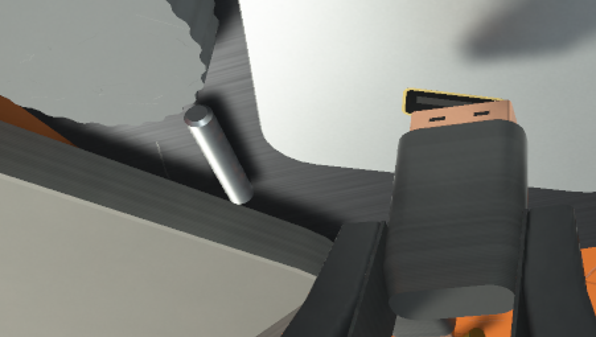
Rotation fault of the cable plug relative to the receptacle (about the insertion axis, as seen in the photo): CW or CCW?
CCW
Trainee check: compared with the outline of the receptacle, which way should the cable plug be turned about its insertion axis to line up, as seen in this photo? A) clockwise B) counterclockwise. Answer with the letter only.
A
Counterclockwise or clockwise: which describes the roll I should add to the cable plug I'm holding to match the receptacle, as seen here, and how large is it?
Clockwise, 21°.
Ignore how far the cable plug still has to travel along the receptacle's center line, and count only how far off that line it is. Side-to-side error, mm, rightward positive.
2.3 mm
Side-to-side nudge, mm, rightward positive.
-2.3 mm
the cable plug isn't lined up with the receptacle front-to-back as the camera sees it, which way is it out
forward, toward the camera
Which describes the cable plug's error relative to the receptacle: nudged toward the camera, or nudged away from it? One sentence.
It's nudged toward the camera.
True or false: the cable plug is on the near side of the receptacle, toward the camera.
True
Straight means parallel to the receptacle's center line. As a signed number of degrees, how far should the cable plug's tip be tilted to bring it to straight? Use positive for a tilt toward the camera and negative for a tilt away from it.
+5°
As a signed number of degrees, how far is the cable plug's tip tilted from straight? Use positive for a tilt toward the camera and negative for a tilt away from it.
-5°
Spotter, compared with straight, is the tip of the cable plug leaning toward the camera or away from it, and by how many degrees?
Away from the camera, 5°
